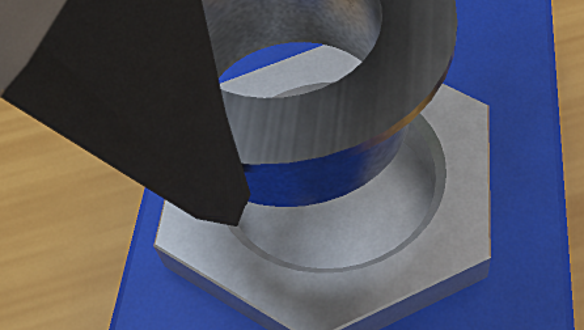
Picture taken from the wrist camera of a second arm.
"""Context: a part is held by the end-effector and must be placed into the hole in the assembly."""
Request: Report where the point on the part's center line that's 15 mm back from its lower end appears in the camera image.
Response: (283, 47)
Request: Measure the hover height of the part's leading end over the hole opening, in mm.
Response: 22.6
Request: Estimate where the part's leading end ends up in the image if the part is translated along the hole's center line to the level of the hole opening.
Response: (309, 183)
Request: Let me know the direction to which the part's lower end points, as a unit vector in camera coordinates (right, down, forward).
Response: [-0.02, 0.52, 0.85]
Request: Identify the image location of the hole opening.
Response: (331, 170)
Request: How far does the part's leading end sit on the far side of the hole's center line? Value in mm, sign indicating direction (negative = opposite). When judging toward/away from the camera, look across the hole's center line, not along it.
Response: -2.3
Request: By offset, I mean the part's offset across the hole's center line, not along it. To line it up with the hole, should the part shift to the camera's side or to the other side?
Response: the other side
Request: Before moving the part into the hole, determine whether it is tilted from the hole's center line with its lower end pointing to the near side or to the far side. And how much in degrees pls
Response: 0°
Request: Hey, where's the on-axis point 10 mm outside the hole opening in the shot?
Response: (326, 139)
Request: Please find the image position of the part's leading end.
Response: (295, 109)
